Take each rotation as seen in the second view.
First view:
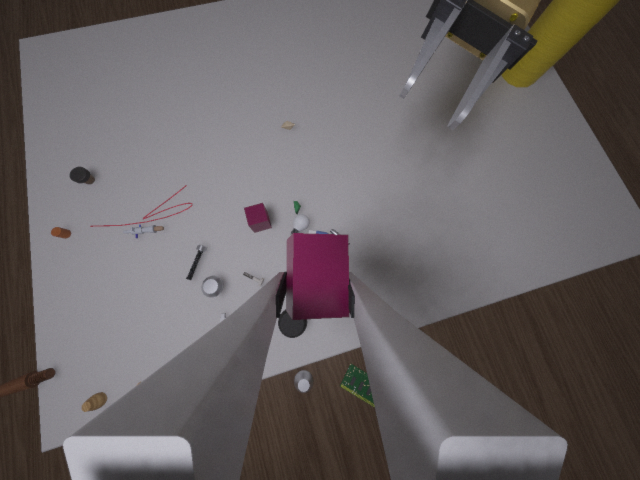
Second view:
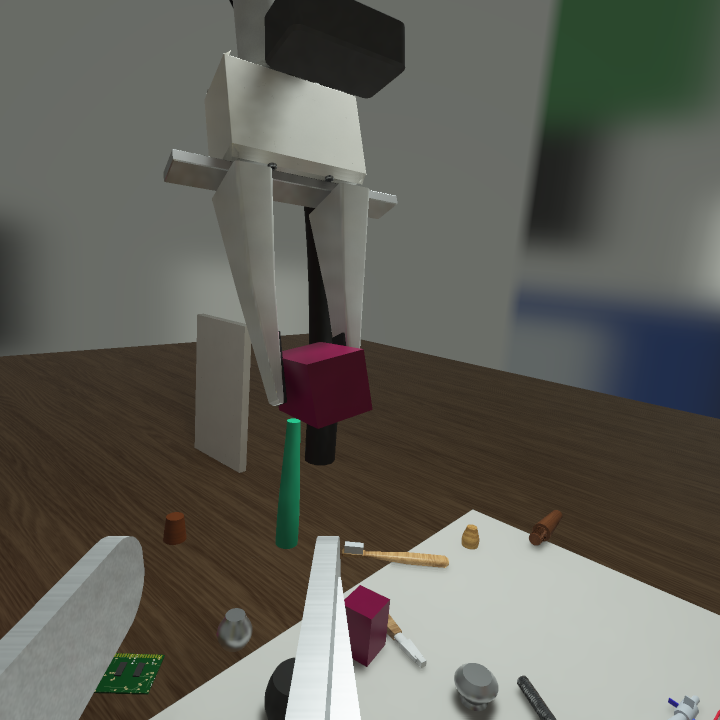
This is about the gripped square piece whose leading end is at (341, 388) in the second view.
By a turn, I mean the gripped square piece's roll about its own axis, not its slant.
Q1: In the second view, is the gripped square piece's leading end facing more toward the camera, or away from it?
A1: Toward

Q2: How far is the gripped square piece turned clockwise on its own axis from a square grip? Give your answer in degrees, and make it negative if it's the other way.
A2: -13.2
